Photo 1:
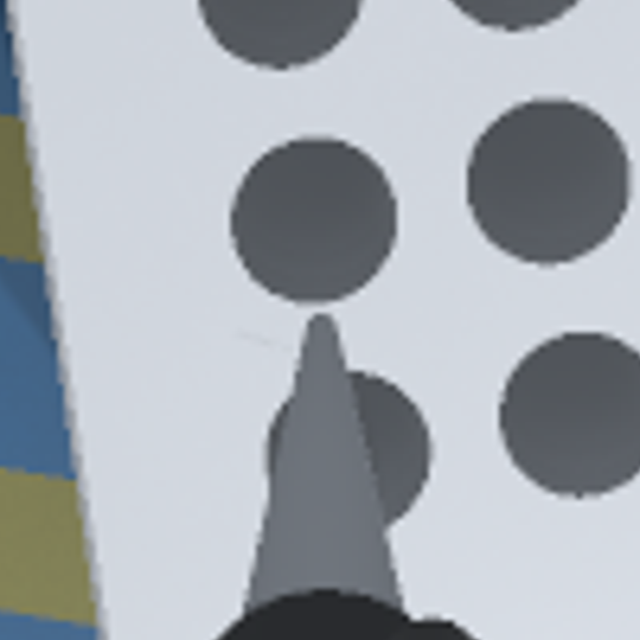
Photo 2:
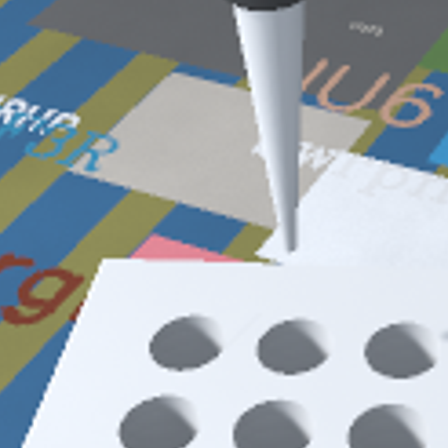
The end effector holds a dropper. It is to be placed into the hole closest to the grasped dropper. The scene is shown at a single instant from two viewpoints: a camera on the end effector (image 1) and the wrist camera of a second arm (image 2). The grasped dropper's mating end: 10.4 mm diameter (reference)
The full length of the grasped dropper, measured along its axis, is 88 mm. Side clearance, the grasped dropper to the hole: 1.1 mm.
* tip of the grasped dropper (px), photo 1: (321, 328)
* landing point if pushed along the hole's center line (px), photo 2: (301, 343)
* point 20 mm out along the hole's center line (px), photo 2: (283, 253)
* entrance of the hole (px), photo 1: (314, 220)
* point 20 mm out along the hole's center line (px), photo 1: (332, 337)
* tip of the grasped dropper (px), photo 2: (289, 248)

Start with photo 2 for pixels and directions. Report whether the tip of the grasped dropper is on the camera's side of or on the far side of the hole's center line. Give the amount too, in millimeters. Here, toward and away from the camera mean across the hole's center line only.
0 mm
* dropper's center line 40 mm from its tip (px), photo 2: (271, 27)
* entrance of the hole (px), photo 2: (295, 346)

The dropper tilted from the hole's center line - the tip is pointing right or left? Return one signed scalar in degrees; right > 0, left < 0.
-2

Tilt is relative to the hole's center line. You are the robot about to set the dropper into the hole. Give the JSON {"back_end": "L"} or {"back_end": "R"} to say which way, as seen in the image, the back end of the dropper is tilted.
{"back_end": "R"}

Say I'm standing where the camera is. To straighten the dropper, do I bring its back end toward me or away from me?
Toward

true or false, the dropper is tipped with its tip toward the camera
true
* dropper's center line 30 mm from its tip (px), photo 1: (323, 557)
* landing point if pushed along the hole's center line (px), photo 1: (304, 209)
